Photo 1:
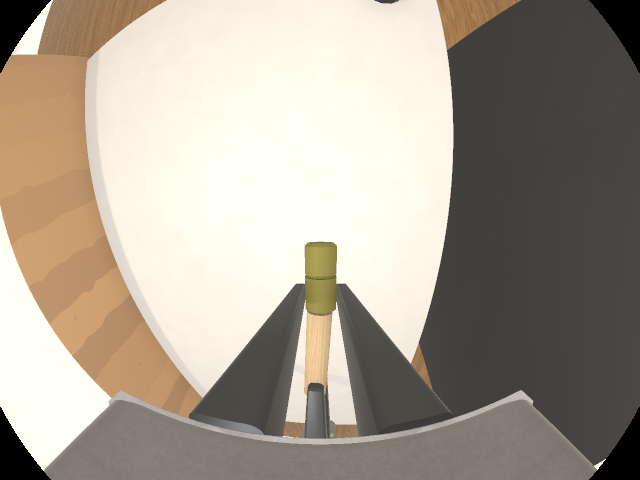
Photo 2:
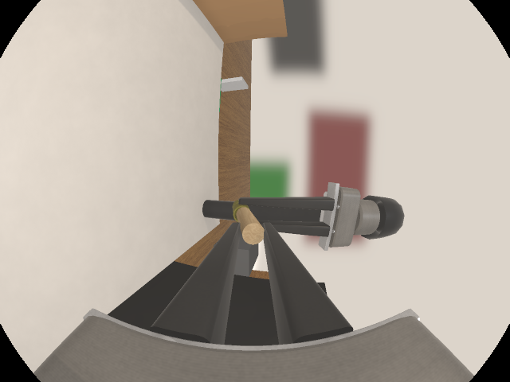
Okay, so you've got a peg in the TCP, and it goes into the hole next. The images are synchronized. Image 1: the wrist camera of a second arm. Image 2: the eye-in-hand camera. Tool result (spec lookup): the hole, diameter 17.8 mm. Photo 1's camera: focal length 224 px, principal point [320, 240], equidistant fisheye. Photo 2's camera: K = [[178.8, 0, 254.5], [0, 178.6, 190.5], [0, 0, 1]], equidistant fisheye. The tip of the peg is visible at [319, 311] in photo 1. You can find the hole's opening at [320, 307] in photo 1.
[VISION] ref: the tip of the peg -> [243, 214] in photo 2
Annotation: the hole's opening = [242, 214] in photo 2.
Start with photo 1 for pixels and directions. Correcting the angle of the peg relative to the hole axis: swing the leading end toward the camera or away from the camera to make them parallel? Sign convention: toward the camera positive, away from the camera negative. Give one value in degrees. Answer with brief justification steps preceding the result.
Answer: Leading end at [319, 311]
50 mm back along its center line: [316, 370]
If it were straight, that would be at [319, 370]
The difference has a component of 0.5 px toward the camera
At about 0.76 px/mm, that's 0.5 / 0.76 = 0.7 mm
Its back end leans asin(0.7 / 50) = 1° that way, so its leading end points away from the camera
Answer: +1
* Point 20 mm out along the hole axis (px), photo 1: [320, 333]
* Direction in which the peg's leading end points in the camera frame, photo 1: [0.05, -1.00, -0.05]
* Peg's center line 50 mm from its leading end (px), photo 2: [249, 226]
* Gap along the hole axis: 1.8 mm
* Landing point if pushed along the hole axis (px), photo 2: [243, 214]
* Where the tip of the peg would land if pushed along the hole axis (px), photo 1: [319, 308]
